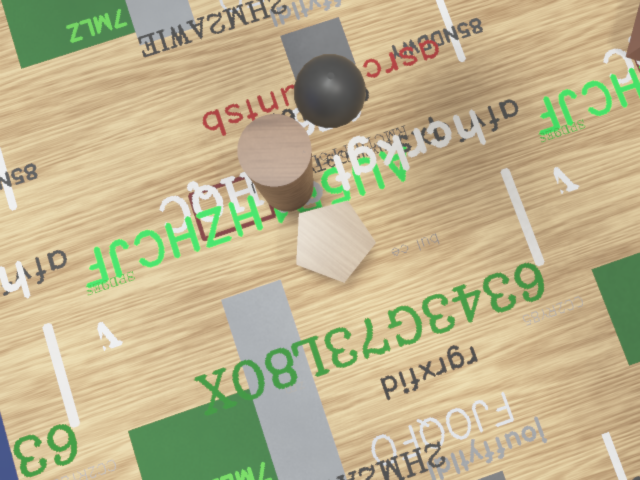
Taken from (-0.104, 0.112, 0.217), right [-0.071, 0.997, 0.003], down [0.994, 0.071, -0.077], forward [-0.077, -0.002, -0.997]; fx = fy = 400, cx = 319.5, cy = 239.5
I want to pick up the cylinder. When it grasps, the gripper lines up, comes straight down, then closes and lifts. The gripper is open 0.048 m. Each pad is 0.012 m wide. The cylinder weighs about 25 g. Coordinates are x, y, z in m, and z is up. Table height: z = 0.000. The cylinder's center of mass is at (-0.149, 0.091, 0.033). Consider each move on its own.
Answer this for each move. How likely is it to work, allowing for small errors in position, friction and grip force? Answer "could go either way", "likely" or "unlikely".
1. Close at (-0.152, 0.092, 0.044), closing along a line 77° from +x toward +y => likely
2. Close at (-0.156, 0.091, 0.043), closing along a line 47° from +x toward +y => likely
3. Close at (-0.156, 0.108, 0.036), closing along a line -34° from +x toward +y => unlikely
